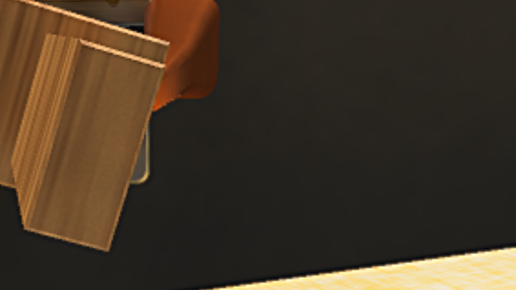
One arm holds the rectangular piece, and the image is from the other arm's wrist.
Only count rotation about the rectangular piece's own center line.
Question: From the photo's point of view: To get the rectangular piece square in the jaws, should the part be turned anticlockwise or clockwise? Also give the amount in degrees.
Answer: 17° anticlockwise

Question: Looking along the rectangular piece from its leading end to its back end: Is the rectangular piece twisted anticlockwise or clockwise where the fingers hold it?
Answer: clockwise
